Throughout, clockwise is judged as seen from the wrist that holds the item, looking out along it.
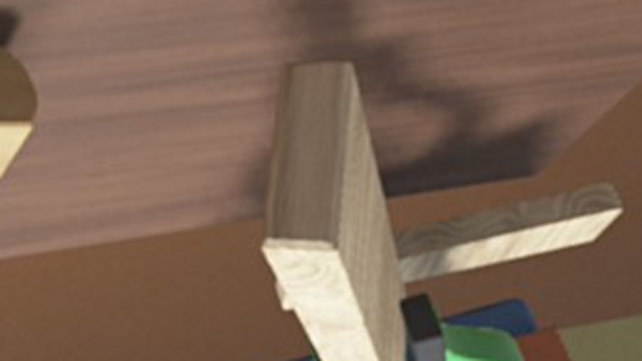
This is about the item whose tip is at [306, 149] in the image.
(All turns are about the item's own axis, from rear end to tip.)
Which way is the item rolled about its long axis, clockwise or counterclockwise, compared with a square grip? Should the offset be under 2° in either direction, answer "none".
counterclockwise

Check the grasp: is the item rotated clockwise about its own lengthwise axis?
no
